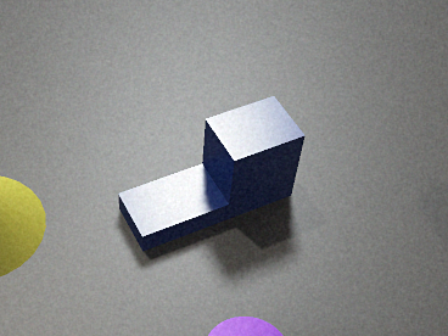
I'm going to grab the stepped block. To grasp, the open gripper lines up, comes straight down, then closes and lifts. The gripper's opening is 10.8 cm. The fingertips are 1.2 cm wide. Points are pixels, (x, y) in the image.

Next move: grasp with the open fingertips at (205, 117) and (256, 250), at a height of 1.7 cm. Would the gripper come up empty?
No.
